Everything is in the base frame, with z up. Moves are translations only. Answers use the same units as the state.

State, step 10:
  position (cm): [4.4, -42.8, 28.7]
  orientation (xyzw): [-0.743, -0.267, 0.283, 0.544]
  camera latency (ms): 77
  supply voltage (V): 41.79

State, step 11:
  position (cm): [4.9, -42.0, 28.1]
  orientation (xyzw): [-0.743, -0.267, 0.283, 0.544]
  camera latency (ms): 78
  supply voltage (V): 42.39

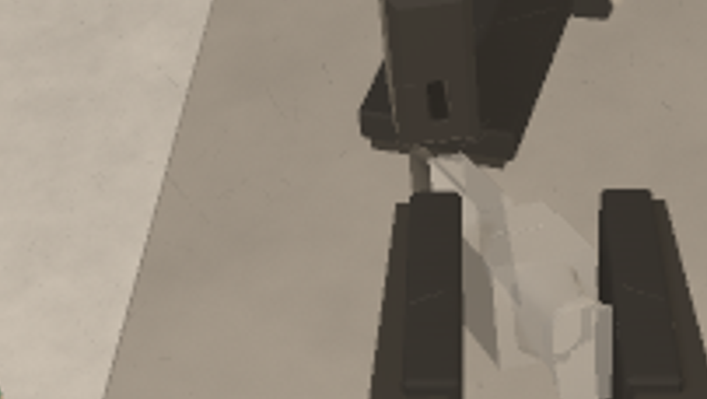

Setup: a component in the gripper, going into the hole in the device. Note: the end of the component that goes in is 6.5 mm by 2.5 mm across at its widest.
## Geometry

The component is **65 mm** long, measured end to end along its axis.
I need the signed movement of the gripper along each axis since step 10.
[0.5, 0.8, -0.6]
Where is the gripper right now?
[4.9, -42.0, 28.1]
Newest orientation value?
[-0.743, -0.267, 0.283, 0.544]
